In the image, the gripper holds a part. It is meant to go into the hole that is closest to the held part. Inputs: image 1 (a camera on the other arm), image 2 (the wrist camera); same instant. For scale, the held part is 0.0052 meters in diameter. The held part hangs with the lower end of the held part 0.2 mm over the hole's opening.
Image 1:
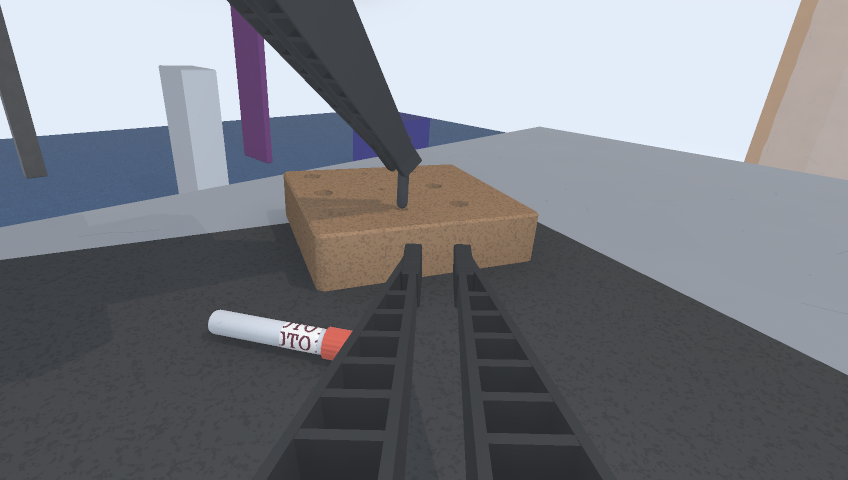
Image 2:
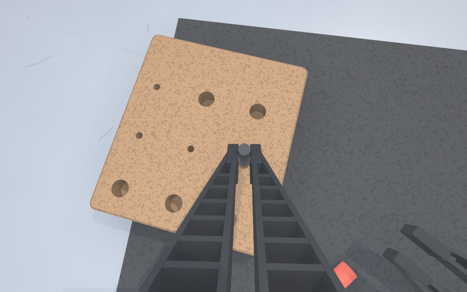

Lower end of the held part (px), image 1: (401, 208)
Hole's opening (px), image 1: (401, 208)
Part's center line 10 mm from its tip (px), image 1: (402, 187)
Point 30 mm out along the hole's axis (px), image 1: (404, 144)
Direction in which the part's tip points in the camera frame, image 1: [-0.06, 0.91, 0.40]
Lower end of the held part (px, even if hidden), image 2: (244, 162)
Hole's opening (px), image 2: (244, 162)
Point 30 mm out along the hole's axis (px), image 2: (244, 151)
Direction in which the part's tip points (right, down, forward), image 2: [0.03, 0.24, 0.97]
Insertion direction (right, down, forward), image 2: [0.03, 0.24, 0.97]
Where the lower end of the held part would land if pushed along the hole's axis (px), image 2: (244, 162)
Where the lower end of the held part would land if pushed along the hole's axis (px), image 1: (401, 208)
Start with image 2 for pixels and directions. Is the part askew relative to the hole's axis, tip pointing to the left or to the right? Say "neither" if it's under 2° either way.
neither
